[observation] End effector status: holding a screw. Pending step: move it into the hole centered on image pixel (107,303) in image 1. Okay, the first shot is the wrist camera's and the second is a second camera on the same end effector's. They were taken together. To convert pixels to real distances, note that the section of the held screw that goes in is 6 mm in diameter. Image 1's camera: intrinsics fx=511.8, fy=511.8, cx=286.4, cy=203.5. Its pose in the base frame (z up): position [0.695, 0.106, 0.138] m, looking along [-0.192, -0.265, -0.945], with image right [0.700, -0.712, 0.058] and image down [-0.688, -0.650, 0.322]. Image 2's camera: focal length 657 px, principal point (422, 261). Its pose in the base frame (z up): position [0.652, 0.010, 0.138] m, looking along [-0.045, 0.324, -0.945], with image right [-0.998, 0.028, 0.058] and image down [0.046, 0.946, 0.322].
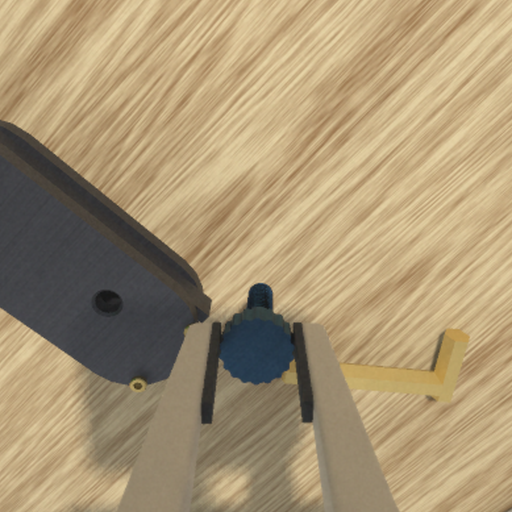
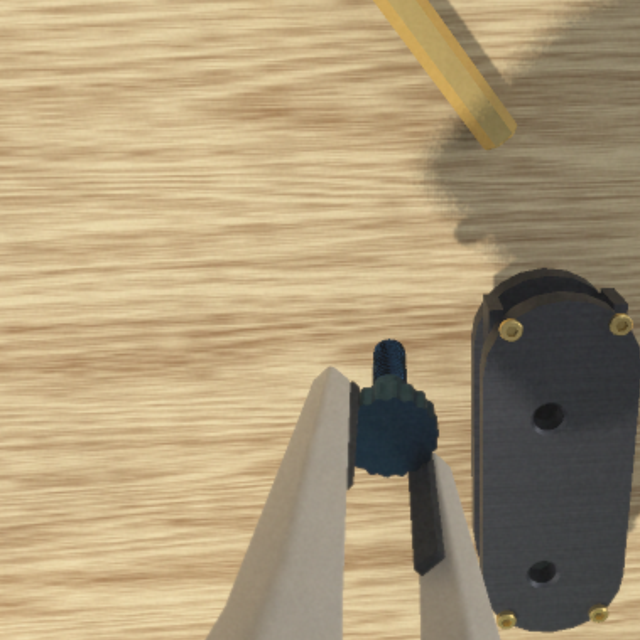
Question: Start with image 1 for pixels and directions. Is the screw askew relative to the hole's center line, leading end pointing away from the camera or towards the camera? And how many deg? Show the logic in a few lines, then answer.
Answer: Leading end at (260, 293)
20 mm back along its center line: (257, 338)
If it were straight, that would be at (261, 342)
The difference has a component of 3.1 px towards the camera
At about 4.41 px/mm, that's 3.1 / 4.41 = 0.7 mm
Its back end leans asin(0.7 / 20) = 2° that way, so its leading end points away from the camera
=> Away, 2 degrees
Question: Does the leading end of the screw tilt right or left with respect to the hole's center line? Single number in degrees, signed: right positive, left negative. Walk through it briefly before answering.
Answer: Leading end at (260, 293)
20 mm back along its center line: (257, 338)
If it were straight, that would be at (261, 342)
The difference has a component of 5.2 px left
At about 4.95 px/mm, that's 5.2 / 4.95 = 1.1 mm
Its back end leans asin(1.1 / 20) = 3° that way, so its leading end points right
=> 3
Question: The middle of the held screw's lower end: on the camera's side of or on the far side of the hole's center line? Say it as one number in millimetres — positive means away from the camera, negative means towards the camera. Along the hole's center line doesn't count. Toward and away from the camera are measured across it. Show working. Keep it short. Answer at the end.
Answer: Image 1: leading end at (260, 293), hole at (107, 303)
Image 2: leading end at (389, 352), hole at (549, 419)
Let g be the gap along the axis, d the offset away from image 1's camera, and s the offset to the right in image 1
s ≈ 35.4 mm
In image 1 it looks -16.3 mm out along the axis: 0.55 g + 0.82 d - 0.19 s = -16.3
In image 2 it looks -21.7 mm across the axis (right is positive): 1.0 d - 0.09 s = -21.7
Solving: g = 10.2 mm, d = -18.5 mm
=> -18.5
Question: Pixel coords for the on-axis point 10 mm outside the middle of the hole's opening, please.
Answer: (95, 324)
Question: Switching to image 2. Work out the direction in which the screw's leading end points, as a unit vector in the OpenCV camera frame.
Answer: [-0.05, -0.38, 0.92]
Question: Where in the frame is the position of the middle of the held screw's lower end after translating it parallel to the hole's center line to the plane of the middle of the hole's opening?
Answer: (388, 328)
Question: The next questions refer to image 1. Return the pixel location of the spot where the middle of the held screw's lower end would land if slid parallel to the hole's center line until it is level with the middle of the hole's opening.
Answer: (260, 273)
